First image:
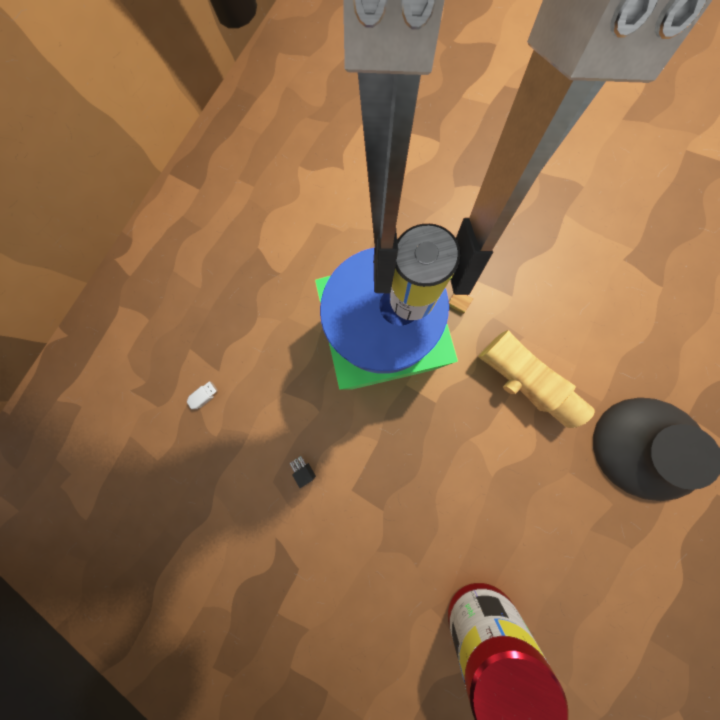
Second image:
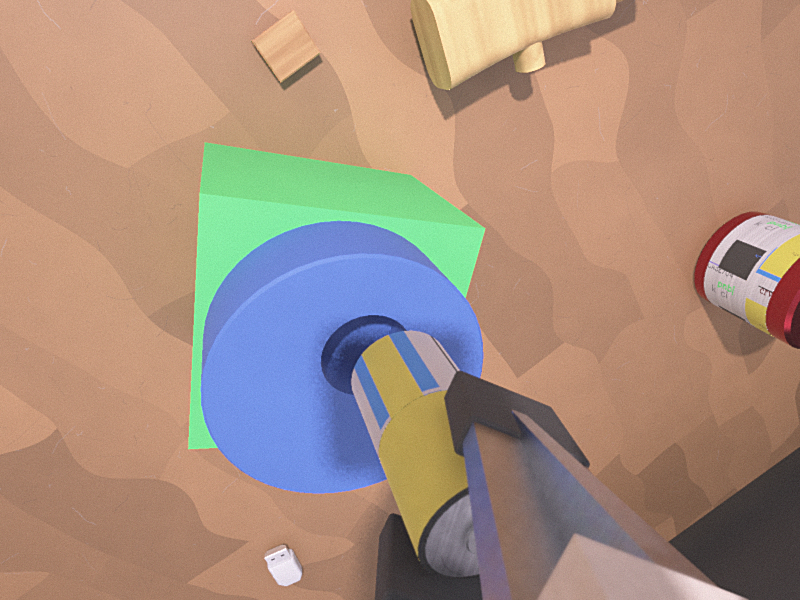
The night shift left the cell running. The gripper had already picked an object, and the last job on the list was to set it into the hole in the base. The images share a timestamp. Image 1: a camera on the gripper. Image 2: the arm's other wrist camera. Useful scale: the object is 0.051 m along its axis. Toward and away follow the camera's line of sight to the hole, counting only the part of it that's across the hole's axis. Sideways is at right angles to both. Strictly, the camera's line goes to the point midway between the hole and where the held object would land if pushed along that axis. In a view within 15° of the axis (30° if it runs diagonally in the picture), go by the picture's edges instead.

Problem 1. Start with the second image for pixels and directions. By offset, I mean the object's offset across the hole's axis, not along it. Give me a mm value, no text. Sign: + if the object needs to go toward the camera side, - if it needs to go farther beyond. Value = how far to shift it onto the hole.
-2.8

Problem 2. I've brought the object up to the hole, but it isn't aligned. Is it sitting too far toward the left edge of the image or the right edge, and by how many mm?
The right edge, 5.8 mm
